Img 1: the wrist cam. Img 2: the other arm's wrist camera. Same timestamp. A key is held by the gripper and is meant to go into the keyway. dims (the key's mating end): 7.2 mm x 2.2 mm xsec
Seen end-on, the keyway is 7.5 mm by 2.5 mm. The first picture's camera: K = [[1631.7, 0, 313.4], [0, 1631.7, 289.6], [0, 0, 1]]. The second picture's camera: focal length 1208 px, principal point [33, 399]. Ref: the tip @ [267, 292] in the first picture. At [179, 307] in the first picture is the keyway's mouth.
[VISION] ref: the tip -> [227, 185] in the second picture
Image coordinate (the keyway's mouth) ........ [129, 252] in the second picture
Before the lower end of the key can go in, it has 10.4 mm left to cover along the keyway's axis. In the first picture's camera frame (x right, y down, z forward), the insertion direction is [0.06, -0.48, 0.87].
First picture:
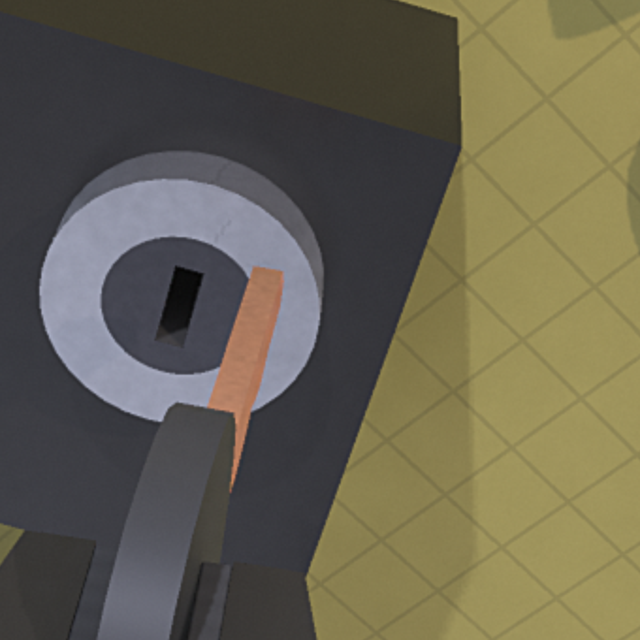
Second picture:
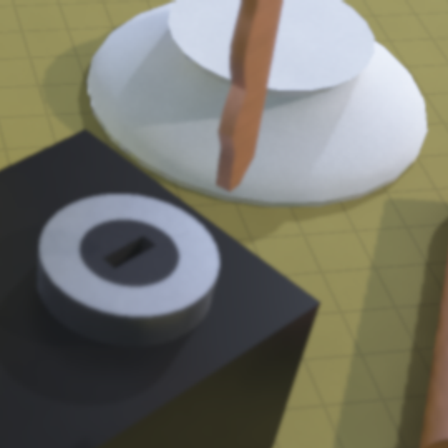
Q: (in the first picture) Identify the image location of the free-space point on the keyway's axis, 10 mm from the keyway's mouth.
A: [161, 370]
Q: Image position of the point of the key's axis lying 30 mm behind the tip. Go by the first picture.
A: [196, 529]
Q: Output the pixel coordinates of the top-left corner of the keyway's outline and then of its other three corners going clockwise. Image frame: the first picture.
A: [175, 265], [204, 273], [183, 347], [154, 340]
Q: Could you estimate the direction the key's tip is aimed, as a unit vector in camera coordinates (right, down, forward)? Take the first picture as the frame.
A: [0.12, -0.47, 0.88]
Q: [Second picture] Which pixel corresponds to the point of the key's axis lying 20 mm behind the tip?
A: [252, 40]
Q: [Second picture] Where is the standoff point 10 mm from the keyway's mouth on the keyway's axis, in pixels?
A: [139, 191]
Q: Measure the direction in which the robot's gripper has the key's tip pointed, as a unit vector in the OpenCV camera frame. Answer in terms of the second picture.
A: [-0.02, 0.69, 0.72]
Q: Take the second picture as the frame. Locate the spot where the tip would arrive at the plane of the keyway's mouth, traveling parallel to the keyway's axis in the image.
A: [213, 248]
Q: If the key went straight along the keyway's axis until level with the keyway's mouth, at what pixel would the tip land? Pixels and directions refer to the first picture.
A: [279, 229]
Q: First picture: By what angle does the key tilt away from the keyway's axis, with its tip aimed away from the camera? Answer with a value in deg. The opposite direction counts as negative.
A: 0.2
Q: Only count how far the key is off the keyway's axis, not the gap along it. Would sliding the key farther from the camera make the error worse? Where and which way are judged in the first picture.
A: No
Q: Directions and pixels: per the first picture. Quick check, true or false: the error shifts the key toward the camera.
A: True
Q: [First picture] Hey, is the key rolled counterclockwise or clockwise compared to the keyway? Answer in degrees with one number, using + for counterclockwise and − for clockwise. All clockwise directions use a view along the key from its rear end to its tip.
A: 8.0
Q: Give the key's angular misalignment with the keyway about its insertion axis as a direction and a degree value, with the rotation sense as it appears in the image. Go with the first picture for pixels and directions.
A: anticlockwise 8.0 deg
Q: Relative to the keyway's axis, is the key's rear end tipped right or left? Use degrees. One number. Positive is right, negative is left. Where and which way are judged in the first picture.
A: -3.1
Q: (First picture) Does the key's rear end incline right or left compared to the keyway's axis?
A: Left
